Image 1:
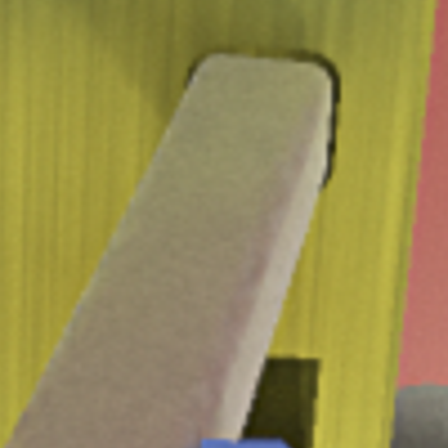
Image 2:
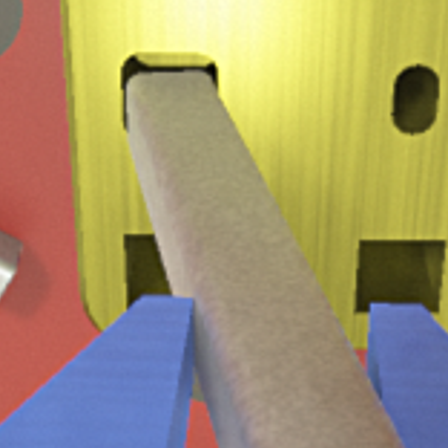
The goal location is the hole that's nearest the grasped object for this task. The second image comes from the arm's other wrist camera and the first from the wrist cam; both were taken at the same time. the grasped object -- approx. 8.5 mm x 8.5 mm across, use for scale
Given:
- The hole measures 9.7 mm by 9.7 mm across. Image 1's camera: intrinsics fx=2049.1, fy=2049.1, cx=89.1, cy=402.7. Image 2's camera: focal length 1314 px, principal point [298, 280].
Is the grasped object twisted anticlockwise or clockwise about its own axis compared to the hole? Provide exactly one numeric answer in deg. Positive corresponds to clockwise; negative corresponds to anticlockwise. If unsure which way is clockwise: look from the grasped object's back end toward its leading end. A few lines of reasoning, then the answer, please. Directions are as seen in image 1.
Across its leading end, its midline runs from [195, 114] to [329, 128]
Matched to the hole, that would run from [195, 114] to [329, 128]
So it's rolled about 0°
Final answer: 0
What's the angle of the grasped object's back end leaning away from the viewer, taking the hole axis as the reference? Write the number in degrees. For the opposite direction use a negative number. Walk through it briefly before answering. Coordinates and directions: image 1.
Leading end at [262, 121]
30 mm back along its center line: [168, 348]
If it were straight, that would be at [270, 289]
The difference has a component of 58.3 px away from the viewer
At about 18.79 px/mm, that's 58.3 / 18.79 = 3.1 mm
Its back end leans asin(3.1 / 30) = 6° that way, so its leading end points toward the viewer
Final answer: 6
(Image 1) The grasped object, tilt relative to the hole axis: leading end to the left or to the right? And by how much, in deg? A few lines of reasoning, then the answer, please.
Leading end at [262, 121]
30 mm back along its center line: [168, 348]
If it were straight, that would be at [270, 289]
The difference has a component of 105.0 px to the left
At about 20.18 px/mm, that's 105.0 / 20.18 = 5.2 mm
Its back end leans asin(5.2 / 30) = 10° that way, so its leading end points to the right
Final answer: 10° right
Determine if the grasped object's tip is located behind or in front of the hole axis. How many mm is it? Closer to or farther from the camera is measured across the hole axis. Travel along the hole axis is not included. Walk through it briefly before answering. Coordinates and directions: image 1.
Image 1: leading end at [262, 121], hole at [260, 123]
Image 2: leading end at [170, 113], hole at [170, 97]
Let g be the gap along the axis, d the offset away from image 1's camera, and s the offset to the right in image 1
s ≈ 0.1 mm
In image 1 it looks -0.1 mm out along the axis: 0.27 g + 0.96 d = -0.1
In image 2 it looks 1.5 mm out along the axis: 0.42 g - 0.89 d + 0.18 s = 1.5
Solving: g = 2.1 mm, d = -0.7 mm
Final answer: 0.7 mm in front
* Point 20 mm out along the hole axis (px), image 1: [265, 224]
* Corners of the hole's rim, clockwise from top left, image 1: [188, 44], [343, 52], [330, 200], [180, 192]
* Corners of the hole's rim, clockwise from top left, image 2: [119, 51], [219, 52], [219, 142], [123, 141]
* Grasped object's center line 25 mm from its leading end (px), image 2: [209, 211]
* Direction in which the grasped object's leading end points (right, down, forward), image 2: [-0.21, -0.43, 0.88]
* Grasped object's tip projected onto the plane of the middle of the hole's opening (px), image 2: [170, 104]
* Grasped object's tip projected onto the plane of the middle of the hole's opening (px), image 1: [261, 112]
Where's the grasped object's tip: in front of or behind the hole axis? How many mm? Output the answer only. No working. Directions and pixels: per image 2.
0.7 mm behind
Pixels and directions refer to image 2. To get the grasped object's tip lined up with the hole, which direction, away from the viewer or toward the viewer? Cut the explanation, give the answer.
Toward
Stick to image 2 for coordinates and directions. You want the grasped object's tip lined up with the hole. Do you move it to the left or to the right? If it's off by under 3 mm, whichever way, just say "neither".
neither
